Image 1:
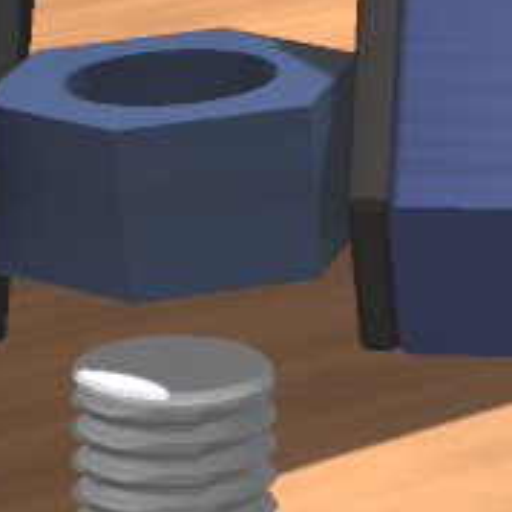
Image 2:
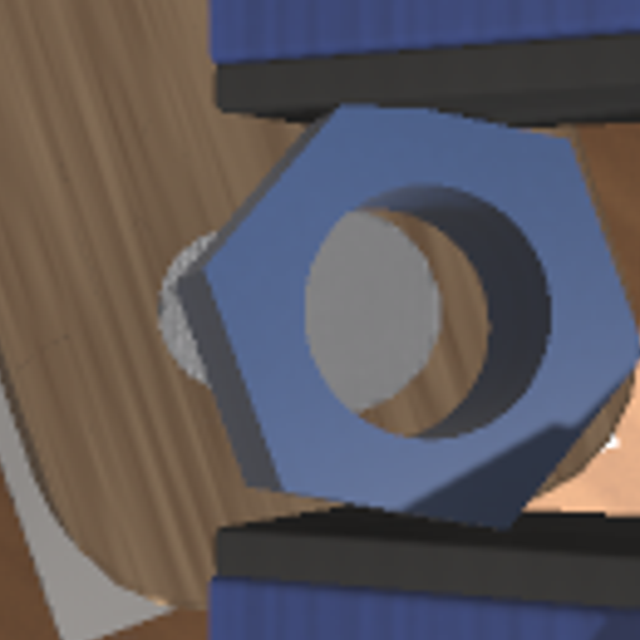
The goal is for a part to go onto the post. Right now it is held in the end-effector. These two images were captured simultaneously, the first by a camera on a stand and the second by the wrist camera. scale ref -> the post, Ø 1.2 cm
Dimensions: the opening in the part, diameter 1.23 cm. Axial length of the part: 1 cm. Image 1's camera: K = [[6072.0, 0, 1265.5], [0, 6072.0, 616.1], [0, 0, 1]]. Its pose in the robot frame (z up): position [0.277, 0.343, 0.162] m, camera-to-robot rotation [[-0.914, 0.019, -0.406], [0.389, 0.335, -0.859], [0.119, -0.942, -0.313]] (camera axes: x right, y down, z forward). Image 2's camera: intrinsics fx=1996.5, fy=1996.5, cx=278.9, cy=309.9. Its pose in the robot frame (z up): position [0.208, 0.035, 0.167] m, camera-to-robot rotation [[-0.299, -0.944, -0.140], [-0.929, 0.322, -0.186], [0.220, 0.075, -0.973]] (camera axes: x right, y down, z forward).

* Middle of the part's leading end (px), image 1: (185, 248)
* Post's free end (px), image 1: (173, 363)
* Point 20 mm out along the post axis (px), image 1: (167, 28)
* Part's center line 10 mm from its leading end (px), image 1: (170, 80)
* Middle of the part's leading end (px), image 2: (377, 324)
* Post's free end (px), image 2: (341, 310)
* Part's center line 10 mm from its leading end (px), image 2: (428, 311)
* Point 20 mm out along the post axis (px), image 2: (439, 310)
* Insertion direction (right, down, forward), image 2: [-0.20, 0.00, 0.98]
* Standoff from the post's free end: 6.9 mm
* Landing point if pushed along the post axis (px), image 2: (347, 323)
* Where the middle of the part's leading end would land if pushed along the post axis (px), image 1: (186, 362)

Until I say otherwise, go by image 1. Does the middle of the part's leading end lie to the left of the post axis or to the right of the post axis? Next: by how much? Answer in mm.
Right, 0.8 mm

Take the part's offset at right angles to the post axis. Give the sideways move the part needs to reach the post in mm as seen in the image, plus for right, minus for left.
-0.8 mm

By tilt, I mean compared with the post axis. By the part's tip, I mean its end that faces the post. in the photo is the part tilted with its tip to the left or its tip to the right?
right

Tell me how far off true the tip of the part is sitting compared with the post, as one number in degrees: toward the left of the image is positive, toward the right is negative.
-4°
